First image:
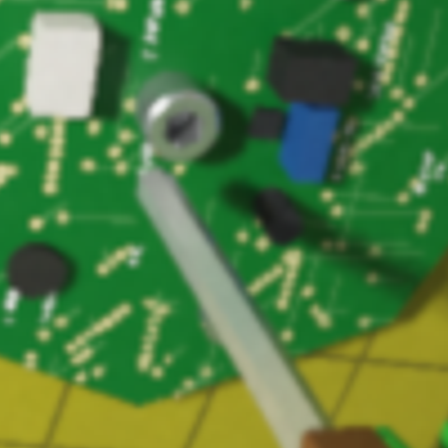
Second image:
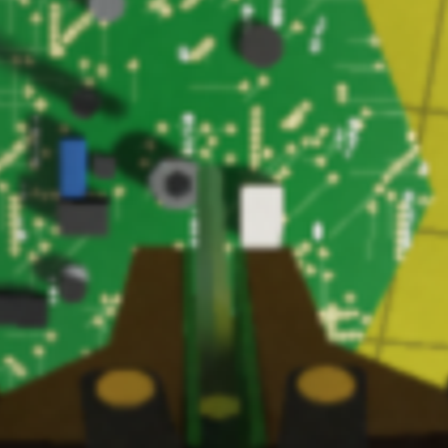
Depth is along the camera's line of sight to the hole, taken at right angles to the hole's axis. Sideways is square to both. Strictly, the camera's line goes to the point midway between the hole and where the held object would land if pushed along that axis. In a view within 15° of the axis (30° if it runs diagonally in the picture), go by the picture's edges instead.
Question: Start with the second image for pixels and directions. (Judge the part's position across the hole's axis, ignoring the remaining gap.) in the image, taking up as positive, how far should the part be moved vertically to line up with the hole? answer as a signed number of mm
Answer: -3.2 mm
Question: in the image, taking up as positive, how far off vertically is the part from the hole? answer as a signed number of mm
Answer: +3.2 mm
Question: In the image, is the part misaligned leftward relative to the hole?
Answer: No
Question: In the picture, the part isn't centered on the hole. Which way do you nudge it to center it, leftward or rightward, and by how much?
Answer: Leftward, 4.9 mm
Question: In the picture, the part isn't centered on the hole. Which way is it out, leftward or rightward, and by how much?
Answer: Rightward, 4.9 mm
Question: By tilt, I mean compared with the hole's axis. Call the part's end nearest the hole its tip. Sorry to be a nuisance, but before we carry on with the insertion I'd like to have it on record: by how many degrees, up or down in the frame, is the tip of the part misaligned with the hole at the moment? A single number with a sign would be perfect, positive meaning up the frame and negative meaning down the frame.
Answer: +4°
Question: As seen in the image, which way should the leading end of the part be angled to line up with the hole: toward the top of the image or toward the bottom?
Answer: bottom
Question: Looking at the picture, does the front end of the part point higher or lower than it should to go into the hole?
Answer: higher
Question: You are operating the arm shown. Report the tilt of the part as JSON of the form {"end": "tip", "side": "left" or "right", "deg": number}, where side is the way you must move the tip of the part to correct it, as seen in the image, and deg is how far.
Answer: {"end": "tip", "side": "left", "deg": 2}
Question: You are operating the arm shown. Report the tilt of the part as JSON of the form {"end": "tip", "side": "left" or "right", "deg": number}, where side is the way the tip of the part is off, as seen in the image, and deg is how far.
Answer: {"end": "tip", "side": "right", "deg": 2}
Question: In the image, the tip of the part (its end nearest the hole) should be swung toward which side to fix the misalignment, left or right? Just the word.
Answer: left
